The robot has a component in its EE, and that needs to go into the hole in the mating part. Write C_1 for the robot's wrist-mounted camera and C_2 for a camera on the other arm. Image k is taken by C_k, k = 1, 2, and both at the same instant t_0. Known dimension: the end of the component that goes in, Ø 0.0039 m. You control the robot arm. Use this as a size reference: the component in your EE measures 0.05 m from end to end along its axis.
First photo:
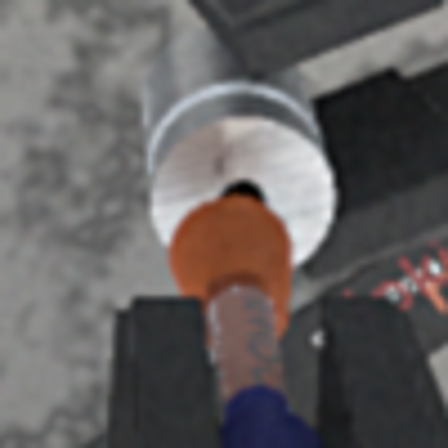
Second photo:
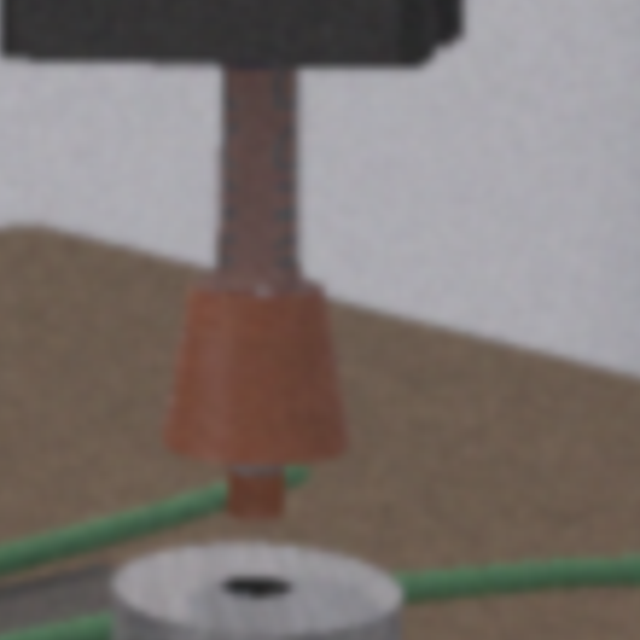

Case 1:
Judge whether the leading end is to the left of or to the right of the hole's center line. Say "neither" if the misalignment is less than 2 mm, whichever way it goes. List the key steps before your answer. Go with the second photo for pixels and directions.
Leading end at x=255, y=513, hole at x=256, y=586
Gap along the axis ≈ 4.1 mm
Pushed straight in, it lands at x=254, y=576
Its miss has a component of 1.8 px left
Scale that way ≈ 15.75 px/mm
Offset = 1.8 / 15.75 = 0.1 mm
So: neither
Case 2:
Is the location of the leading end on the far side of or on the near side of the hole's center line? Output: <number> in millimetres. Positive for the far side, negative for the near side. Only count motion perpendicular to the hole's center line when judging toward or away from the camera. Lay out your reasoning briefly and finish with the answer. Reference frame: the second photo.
The second photo: leading end at x=255, y=513, hole at x=256, y=586
The first photo: leading end at x=226, y=227, hole at x=242, y=200
Let g be the gap along the axis, d the offset away from the second photo's camera, and s the offset to the right in the second photo
s ≈ -0.1 mm
In the second photo it looks 4.6 mm out along the axis: 0.95 g + 0.3 d = 4.6
In the first photo it looks -2.0 mm across the axis (right is positive): -1.0 d = -2.0
Solving: g = 4.2 mm, d = 2.0 mm
So: 2.0
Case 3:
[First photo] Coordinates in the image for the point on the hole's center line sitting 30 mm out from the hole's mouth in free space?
x=276, y=384
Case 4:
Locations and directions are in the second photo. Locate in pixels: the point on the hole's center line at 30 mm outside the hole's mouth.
x=261, y=115
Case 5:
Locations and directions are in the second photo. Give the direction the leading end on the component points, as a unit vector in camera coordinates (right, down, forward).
[-0.01, 1.00, 0.04]
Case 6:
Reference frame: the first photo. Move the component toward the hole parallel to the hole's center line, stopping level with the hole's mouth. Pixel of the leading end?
x=222, y=205
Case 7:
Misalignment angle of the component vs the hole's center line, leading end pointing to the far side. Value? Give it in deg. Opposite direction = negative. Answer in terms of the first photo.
0
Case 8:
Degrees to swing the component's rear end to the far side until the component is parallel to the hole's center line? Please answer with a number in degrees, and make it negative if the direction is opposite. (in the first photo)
0
